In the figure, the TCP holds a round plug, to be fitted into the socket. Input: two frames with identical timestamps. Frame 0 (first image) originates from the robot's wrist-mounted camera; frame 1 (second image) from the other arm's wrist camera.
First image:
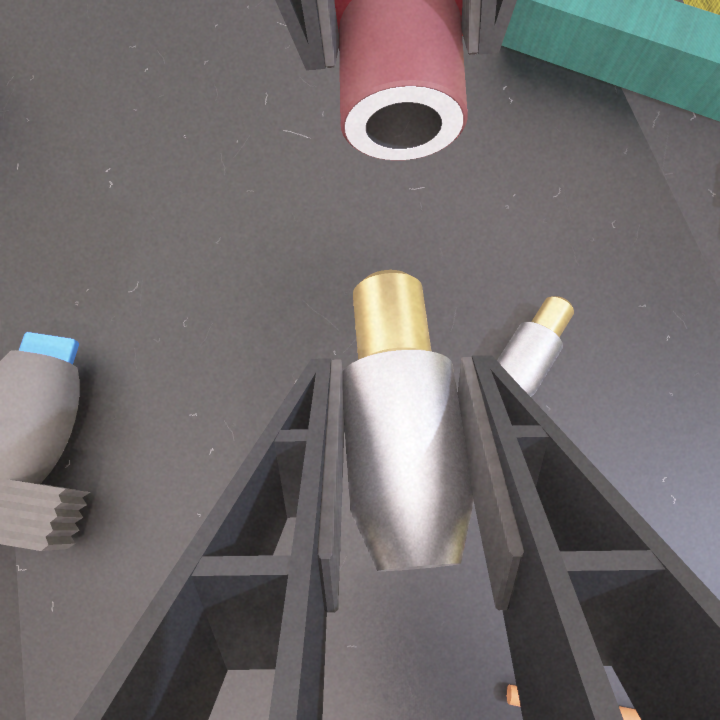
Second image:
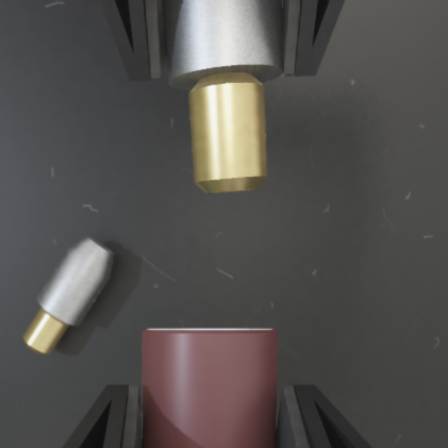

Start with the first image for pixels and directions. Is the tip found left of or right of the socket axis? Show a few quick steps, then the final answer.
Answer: Tip at [386, 282], socket at [403, 127]
Gap along the axis ≈ 18.9 mm
Pushed straight in, it lands at [382, 163]
Its miss has a component of 22.3 px left
Scale that way ≈ 7.02 px/mm
Offset = 22.3 / 7.02 = 3.2 mm
Final answer: left

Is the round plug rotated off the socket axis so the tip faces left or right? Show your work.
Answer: Tip at [386, 282]
30 mm back along its center line: [410, 494]
If it were straight, that would be at [393, 497]
The difference has a component of 17.4 px right
At about 7.86 px/mm, that's 17.4 / 7.86 = 2.2 mm
Its back end leans asin(2.2 / 30) = 4° that way, so its tip points left
Final answer: left

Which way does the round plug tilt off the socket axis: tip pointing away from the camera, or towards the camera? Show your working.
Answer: If it were straight, the round plug would be seen about 71° from end-on
It's seen about 59° from end-on
Its back end leans 71 - 59 = 12° towards the camera, so its tip points away from the camera
Final answer: away

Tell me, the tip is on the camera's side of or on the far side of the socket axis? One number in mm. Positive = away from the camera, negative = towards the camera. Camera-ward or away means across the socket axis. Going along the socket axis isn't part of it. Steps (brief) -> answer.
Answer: The first image: tip at [386, 282], socket at [403, 127]
The second image: tip at [231, 190], socket at [209, 329]
Let g be the gap along the axis, d the offset away from the first image's camera, and s the offset to the right in the first image
s ≈ -3.2 mm
In the first image it looks 20.4 mm out along the axis: 0.82 g + 0.57 d + 0.01 s = 20.4
In the second image it looks 19.0 mm out along the axis: 1.0 g + 0.01 d = 19.0
Solving: g = 18.9 mm, d = 8.6 mm
Final answer: +8.6
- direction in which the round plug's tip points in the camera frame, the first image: [-0.08, -0.92, 0.39]
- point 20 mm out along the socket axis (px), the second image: [210, 166]
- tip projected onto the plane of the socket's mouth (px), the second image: [229, 329]
